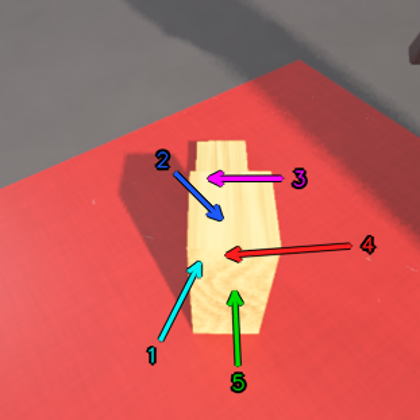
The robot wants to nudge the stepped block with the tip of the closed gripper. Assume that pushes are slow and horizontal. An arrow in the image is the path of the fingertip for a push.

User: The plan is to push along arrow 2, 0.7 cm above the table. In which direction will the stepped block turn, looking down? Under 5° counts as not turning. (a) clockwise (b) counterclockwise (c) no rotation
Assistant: a
